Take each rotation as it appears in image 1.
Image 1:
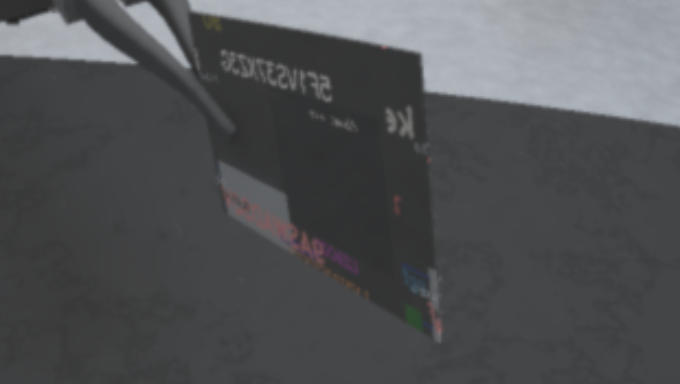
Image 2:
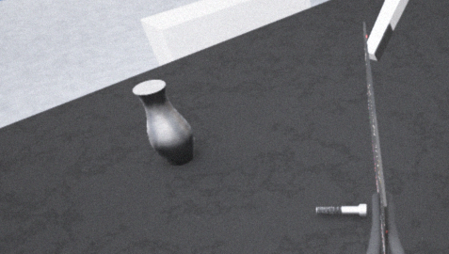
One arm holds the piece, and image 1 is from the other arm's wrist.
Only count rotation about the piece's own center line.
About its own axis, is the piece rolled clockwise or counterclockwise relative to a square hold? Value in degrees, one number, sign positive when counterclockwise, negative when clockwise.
-2.4

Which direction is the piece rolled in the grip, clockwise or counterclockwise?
Clockwise

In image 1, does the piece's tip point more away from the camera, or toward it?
Toward
